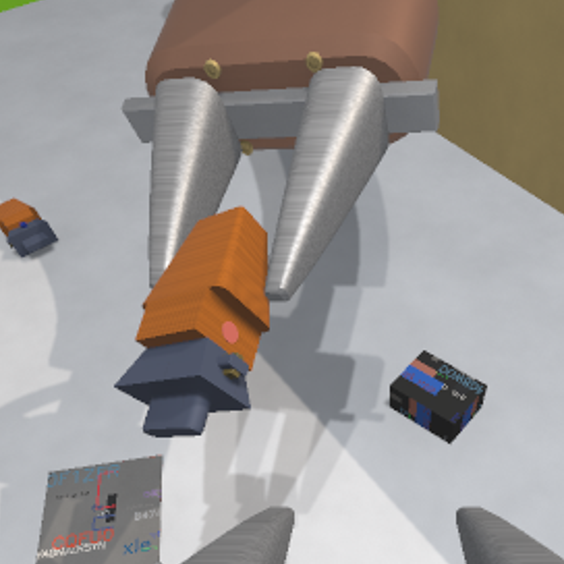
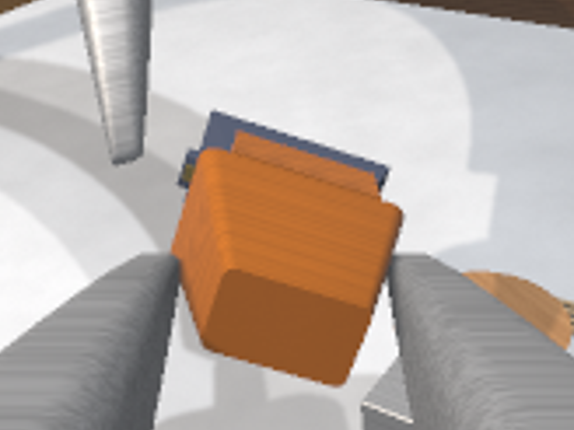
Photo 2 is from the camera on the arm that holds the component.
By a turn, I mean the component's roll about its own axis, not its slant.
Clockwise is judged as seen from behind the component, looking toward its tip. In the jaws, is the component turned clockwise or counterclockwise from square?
Clockwise
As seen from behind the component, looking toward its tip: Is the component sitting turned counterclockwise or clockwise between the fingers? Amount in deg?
Clockwise, 18 degrees
